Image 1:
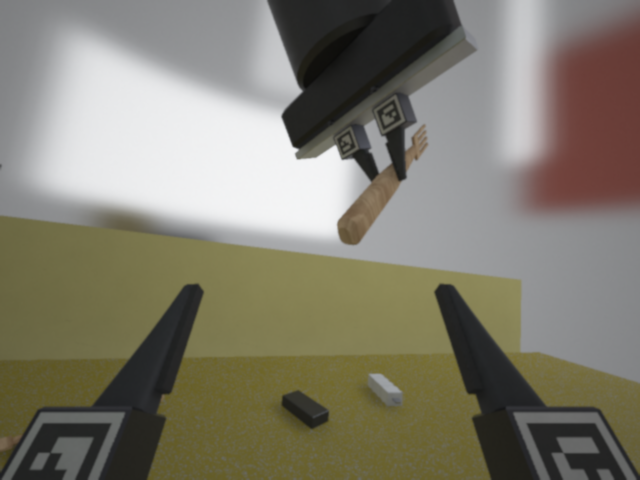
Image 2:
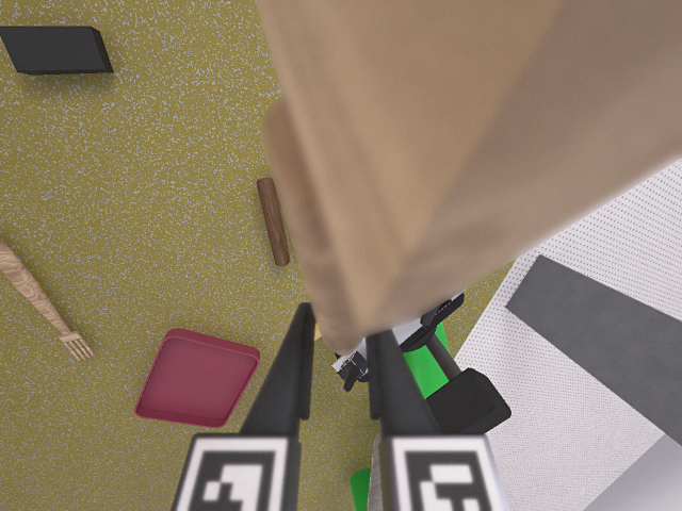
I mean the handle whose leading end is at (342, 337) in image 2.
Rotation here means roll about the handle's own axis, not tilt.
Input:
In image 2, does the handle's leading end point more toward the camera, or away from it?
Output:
away
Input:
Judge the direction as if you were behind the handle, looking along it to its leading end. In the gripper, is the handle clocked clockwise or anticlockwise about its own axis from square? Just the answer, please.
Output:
anticlockwise
